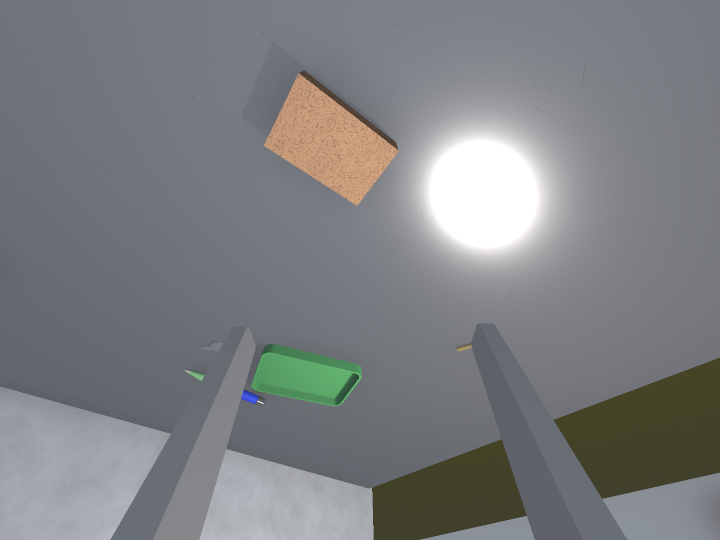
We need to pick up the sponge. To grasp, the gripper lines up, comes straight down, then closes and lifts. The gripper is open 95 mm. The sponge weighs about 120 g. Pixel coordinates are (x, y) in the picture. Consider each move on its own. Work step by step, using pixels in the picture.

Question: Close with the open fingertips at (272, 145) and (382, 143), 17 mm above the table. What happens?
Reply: Way in: a finger hits the sponge at (388, 153).
Answer: A finger hits the sponge on the way in.

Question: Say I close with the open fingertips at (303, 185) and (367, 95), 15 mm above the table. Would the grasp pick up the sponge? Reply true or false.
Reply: Way in: clear.
The fingers overlap it by 11 mm from their tips.
Width at the pads: 62 mm
Once gripped, the pads press on it head-on.
Weight: about 120 g
Center of mass: (332, 143), 0 mm horizontally from the middle of where it's gripped
The pads can hold that.
Answer: true

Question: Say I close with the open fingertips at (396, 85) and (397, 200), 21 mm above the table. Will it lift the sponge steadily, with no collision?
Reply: Way in: clear.
The fingers overlap it by 6 mm from their tips.
They meet a corner or a slope.
That's too steep for friction to hold.
Answer: No.

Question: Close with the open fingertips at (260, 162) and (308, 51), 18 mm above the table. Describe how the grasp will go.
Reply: Way in: clear.
The fingers overlap it by 9 mm from their tips.
Width at the pads: 61 mm
Once gripped, the pads press on it head-on.
Weight: about 120 g
Center of mass: (332, 143), 45 mm horizontally from the middle of where it's gripped
The pads can hold that.
Answer: It's held firmly, and lifts cleanly.

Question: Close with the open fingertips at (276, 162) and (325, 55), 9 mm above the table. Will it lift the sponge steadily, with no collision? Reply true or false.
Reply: Way in: clear.
The fingers overlap it by 17 mm from their tips.
Width at the pads: 62 mm
Once gripped, the pads press on it head-on.
Weight: about 120 g
Center of mass: (332, 143), 36 mm horizontally from the middle of where it's gripped
The pads can hold that.
Answer: true

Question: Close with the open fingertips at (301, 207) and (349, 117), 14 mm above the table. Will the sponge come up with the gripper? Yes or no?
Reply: Way in: a finger hits the sponge at (345, 111).
Answer: No

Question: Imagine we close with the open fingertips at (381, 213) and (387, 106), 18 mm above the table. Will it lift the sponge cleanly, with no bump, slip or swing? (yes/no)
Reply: Way in: clear.
The fingers overlap it by 9 mm from their tips.
They meet a corner or a slope.
That's too steep for friction to hold.
Answer: no
